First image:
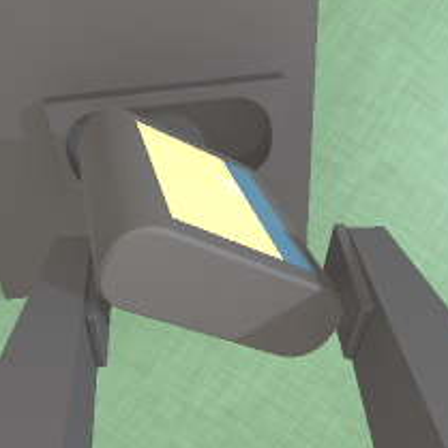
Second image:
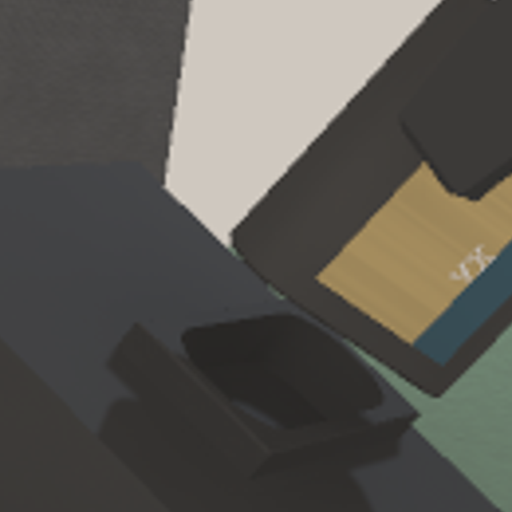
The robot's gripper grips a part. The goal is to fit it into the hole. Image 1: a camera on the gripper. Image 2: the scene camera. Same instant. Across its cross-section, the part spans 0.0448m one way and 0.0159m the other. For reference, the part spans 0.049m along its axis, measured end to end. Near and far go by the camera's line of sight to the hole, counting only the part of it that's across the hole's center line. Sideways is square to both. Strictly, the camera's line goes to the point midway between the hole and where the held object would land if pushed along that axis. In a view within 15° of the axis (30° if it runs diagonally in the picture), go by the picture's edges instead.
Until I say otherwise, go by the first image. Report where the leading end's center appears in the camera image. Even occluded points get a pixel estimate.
[172, 167]
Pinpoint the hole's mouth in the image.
[168, 146]
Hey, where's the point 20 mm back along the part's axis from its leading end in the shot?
[191, 211]
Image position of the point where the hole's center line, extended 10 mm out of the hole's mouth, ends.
[169, 165]
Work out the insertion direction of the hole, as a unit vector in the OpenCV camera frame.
[-0.02, -0.58, 0.81]
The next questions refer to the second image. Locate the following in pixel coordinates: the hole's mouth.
[286, 368]
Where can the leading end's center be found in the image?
[333, 319]
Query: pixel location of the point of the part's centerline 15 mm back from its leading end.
[404, 244]
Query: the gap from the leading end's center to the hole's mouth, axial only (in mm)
10
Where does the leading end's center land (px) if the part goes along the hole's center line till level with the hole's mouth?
[290, 370]
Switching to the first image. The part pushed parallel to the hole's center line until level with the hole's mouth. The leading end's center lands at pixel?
[171, 148]
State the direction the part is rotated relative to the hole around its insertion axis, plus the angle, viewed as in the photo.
clockwise, 35°
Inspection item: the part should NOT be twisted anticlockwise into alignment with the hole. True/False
False
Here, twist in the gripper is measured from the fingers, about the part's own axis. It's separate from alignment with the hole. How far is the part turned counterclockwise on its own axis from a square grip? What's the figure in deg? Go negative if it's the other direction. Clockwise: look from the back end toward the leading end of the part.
-31
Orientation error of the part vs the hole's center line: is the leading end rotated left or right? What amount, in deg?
10 deg left
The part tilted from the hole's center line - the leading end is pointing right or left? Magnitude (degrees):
10 deg left
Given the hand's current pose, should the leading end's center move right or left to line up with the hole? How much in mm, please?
1 mm left
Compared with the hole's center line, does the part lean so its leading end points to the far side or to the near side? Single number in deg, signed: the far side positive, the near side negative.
1
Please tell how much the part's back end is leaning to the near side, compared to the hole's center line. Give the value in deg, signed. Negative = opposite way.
1
